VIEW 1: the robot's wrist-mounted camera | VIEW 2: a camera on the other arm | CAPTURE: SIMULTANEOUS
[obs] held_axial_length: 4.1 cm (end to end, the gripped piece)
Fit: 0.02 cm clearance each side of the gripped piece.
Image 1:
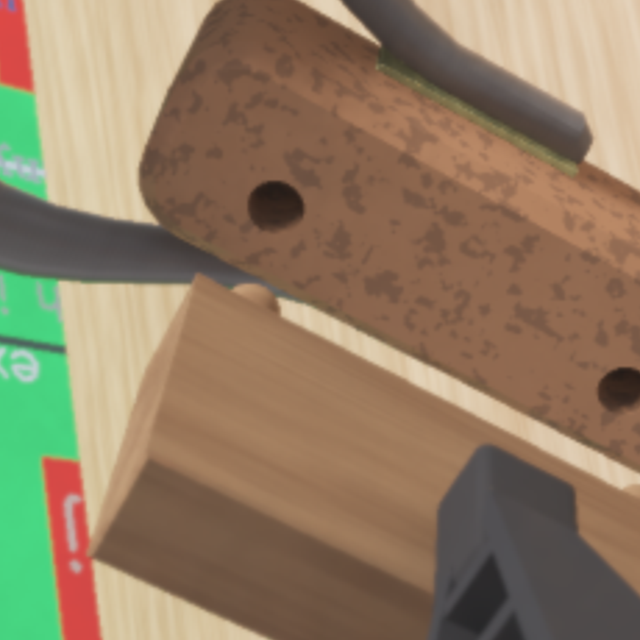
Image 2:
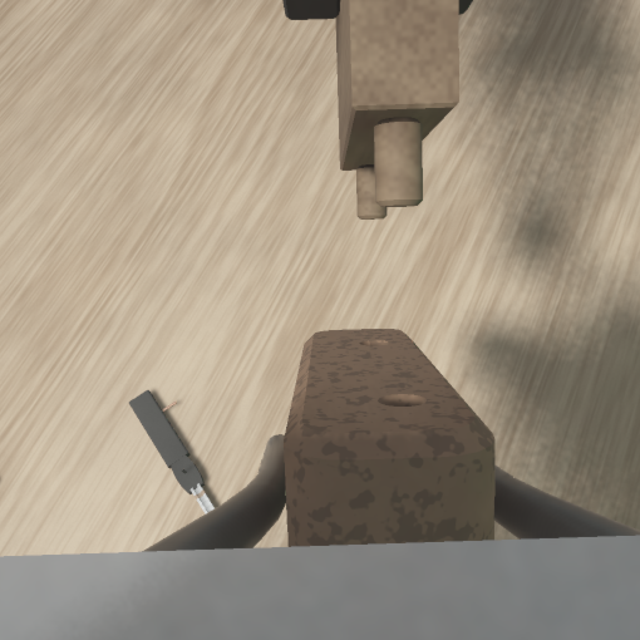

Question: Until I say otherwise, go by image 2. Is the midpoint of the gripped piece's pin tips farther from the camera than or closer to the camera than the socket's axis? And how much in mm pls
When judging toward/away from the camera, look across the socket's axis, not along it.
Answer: 0.0 mm
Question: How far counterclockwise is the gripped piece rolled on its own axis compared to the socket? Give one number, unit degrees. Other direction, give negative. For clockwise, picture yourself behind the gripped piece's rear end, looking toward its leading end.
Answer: 0.0
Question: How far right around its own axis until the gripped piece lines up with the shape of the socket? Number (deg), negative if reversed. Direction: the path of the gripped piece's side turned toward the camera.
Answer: 0.0
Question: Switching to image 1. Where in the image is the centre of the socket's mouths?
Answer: (454, 301)
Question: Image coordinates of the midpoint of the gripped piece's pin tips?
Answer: (450, 408)
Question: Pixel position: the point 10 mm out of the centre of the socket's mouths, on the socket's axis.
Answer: (453, 344)
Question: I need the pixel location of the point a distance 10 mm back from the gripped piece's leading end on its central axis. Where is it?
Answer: (449, 461)
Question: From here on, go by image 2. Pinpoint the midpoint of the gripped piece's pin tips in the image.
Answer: (382, 214)
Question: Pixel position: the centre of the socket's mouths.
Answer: (385, 365)
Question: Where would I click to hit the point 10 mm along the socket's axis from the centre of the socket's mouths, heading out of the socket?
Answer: (384, 302)
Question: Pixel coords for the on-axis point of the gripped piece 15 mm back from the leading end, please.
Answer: (380, 112)
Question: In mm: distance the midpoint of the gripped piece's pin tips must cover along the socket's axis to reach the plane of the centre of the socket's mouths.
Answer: 23.7 mm
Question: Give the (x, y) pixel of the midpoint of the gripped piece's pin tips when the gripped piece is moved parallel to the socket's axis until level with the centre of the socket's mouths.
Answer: (385, 365)
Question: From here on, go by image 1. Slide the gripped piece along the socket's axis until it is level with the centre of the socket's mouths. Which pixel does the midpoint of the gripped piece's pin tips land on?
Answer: (454, 301)
